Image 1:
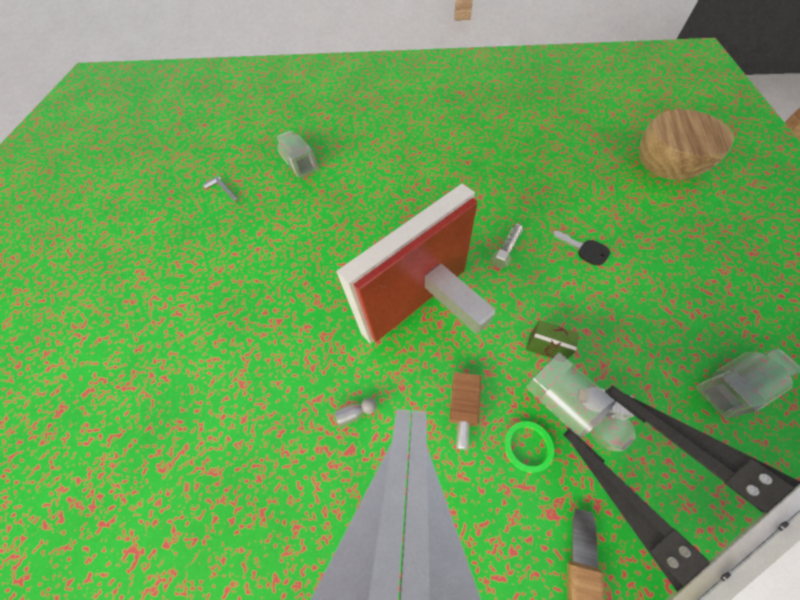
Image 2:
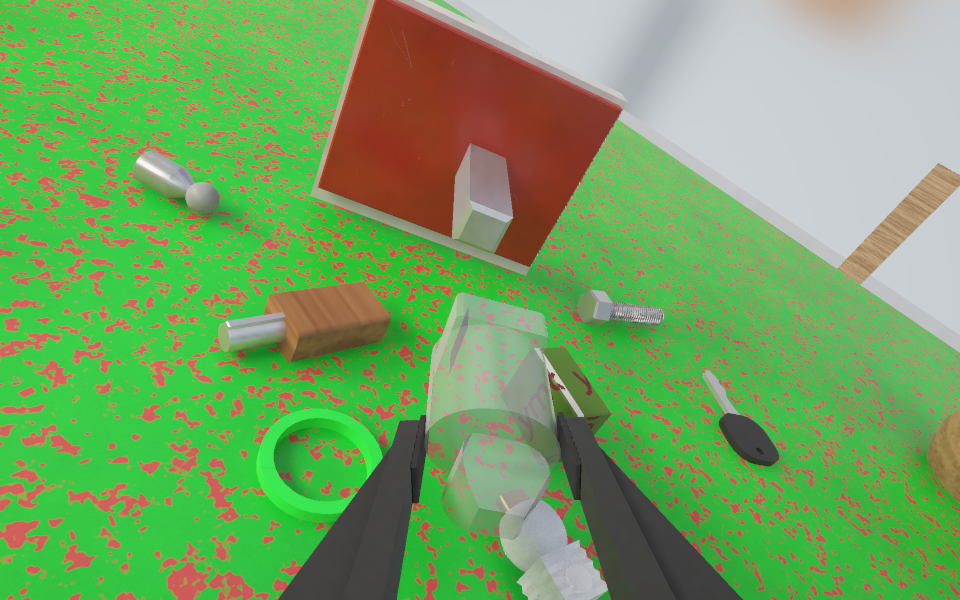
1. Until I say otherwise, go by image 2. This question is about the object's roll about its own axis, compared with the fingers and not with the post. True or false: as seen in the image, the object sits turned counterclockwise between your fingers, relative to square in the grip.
False
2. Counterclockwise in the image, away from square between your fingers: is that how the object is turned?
No
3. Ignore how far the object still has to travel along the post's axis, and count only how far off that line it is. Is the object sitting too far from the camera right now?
Yes
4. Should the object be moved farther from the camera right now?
No
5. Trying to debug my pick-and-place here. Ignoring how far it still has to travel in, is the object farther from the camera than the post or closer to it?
Farther
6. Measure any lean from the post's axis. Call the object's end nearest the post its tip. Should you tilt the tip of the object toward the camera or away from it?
toward
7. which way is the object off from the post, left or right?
right
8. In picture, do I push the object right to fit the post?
No
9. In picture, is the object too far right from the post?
Yes
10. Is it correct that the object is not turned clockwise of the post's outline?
Yes
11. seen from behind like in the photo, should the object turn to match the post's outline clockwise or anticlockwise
clockwise
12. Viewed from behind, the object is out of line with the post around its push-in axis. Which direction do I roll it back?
Clockwise
